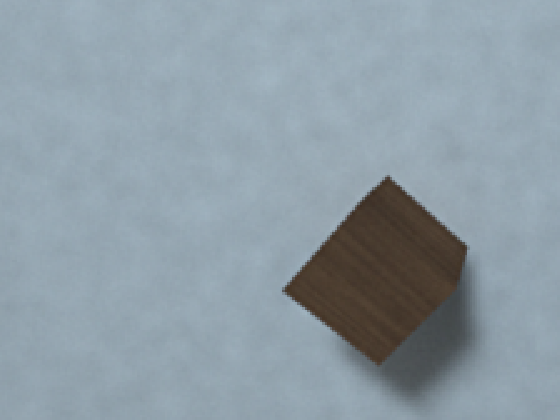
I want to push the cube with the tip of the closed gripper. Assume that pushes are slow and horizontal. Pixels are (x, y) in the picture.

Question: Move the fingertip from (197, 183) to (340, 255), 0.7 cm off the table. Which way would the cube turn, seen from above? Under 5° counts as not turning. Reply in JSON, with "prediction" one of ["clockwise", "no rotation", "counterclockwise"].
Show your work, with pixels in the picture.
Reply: In the picture, it goes mostly right.
The center of mass is at (383, 267). Projected to the push's height, it's at (388, 258).
The push's line passes below the center of mass.
Pushing right, below the center of mass, turns it counterclockwise.
Answer: {"prediction": "counterclockwise"}
